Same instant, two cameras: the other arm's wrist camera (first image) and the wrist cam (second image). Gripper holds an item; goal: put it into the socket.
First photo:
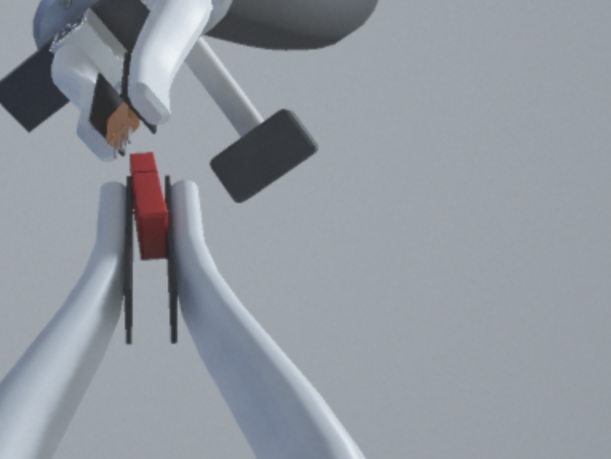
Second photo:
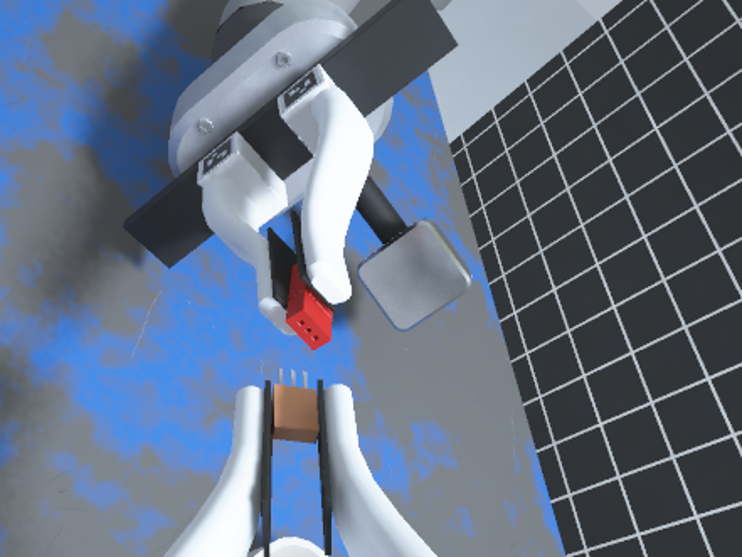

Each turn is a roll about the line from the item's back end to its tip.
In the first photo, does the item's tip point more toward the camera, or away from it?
Toward

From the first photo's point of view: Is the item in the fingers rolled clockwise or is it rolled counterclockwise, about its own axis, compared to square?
Counterclockwise

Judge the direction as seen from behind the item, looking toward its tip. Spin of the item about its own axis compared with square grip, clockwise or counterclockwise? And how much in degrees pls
Clockwise, 12 degrees

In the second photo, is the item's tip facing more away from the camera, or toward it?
Away
